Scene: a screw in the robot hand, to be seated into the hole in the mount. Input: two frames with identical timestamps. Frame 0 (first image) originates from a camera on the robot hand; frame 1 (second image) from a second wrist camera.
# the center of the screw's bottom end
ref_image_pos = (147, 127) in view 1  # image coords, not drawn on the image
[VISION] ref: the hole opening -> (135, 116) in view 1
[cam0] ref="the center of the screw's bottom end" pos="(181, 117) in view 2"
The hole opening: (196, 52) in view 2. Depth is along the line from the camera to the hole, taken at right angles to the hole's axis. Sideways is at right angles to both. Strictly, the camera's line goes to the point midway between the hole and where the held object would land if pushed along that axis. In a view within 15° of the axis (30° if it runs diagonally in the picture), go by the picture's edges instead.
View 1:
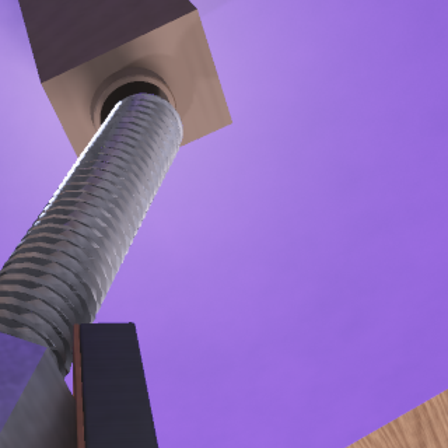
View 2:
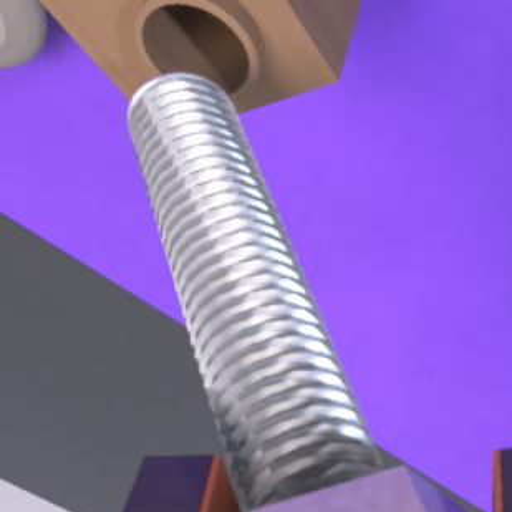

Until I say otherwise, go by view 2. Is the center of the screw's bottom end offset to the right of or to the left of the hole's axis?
right

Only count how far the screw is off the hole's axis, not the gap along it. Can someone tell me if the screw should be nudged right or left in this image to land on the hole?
It should be nudged left.

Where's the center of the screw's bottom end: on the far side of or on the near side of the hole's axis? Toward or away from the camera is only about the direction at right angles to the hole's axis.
far side

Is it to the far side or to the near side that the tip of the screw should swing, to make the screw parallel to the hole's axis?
near side

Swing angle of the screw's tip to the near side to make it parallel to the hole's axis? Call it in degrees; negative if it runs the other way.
17

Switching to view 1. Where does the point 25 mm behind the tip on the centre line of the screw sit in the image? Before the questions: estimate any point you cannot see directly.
(119, 174)

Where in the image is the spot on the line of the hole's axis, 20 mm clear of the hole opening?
(152, 149)

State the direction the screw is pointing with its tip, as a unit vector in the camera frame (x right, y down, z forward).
[0.30, -0.60, 0.74]

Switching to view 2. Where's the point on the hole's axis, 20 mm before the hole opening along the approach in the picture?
(166, 118)

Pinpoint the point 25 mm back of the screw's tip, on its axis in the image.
(211, 200)

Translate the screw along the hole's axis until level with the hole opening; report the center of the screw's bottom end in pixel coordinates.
(203, 68)

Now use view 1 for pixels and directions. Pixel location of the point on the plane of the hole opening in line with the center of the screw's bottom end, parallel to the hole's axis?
(135, 104)

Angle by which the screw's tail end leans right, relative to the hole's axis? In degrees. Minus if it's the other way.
-25

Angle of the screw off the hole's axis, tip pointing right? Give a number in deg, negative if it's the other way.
25
